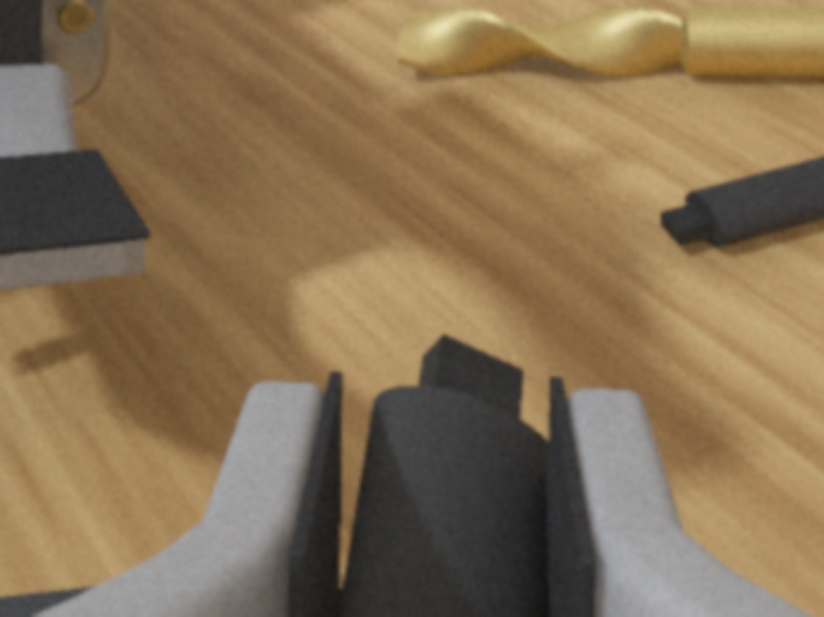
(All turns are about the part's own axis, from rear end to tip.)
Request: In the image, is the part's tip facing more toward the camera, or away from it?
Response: Away
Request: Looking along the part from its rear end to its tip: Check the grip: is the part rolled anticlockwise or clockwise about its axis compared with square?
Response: Clockwise
